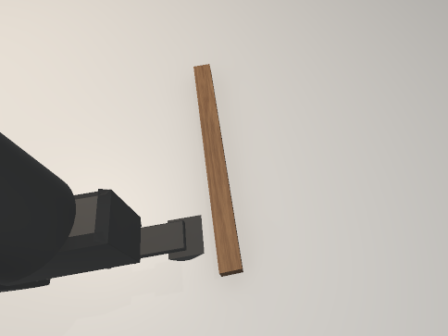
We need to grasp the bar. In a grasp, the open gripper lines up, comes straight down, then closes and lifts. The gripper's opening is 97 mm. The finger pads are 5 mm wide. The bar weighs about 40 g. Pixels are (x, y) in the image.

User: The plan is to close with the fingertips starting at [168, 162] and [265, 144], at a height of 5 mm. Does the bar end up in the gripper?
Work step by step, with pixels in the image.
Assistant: Way in: clear.
The fingers overlap it by 12 mm from their tips.
Width at the pads: 17 mm
Once gripped, the pads press on it head-on.
Weight: about 40 g
Center of mass: [214, 153], 2 mm horizontally from the middle of where it's gripped
The pads can hold that.
Answer: Yes.
